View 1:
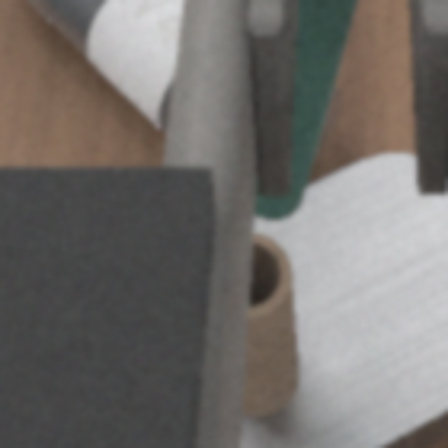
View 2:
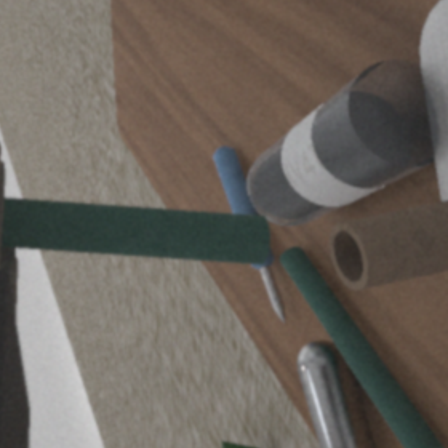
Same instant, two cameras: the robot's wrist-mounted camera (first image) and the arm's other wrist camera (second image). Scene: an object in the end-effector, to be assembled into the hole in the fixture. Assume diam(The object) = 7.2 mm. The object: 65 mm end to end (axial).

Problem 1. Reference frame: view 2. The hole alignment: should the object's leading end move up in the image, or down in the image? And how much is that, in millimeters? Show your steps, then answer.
Tip at [260, 240], hole at [347, 256]
Gap along the axis ≈ 11.7 mm
Pushed straight in, it lands at [335, 224]
Its miss has a component of 33.7 px up in the image
Scale that way ≈ 6.9 px/mm
Offset = 33.7 / 6.9 = 4.9 mm
=> Down, 4.9 mm
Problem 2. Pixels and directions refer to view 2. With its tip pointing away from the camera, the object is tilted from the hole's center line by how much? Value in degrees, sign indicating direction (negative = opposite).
-1
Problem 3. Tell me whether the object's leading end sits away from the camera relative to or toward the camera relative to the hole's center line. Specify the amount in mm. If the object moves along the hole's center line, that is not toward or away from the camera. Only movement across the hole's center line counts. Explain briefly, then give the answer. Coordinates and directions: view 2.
View 2: tip at [260, 240], hole at [347, 256]
View 1: tip at [270, 192], hole at [246, 274]
Let g be the gap along the axis, d the offset away from view 2's camera, and s the offset downward in view 2
s ≈ -4.9 mm
In view 2 it looks 10.8 mm out along the axis: 0.89 g + 0.46 d + 0.01 s = 10.8
In view 1 it looks 8.0 mm out along the axis: 0.41 g + 0.78 d - 0.46 s = 8.0
Solving: g = 11.5 mm, d = 1.3 mm
=> Away, 1.3 mm
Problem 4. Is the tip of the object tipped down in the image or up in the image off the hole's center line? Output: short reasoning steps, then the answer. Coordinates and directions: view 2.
Tip at [260, 240]
30 mm back along its center line: [57, 225]
If it were straight, that would be at [62, 281]
The difference has a component of 55.3 px up in the image
At about 6.99 px/mm, that's 55.3 / 6.99 = 7.9 mm
Its tail end leans asin(7.9 / 30) = 15° that way, so its tip points down in the image
=> Down
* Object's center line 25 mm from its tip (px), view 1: [310, 32]
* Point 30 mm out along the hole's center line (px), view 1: [229, 141]
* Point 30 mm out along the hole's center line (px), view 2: [150, 298]
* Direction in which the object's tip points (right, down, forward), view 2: [1.00, 0.07, 0.05]
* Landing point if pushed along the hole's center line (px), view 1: [274, 240]
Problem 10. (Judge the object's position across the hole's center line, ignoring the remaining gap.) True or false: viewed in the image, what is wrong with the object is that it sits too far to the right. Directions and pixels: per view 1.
True
